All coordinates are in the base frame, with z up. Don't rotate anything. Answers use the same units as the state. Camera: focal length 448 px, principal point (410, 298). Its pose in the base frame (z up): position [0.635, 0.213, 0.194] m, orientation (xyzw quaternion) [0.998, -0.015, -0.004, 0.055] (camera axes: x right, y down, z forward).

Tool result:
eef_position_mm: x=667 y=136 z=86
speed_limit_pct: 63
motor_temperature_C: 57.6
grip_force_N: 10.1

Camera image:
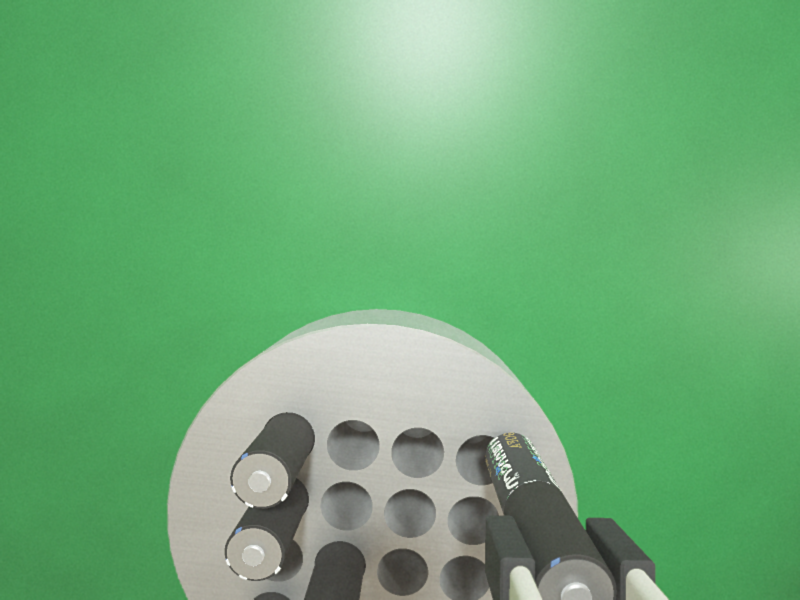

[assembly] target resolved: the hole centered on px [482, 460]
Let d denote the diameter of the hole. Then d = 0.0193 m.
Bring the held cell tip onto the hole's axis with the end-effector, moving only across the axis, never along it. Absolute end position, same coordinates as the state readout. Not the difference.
x=657 y=134 z=86

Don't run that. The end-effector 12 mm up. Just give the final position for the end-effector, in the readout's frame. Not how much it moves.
x=667 y=136 z=98

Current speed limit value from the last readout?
63%
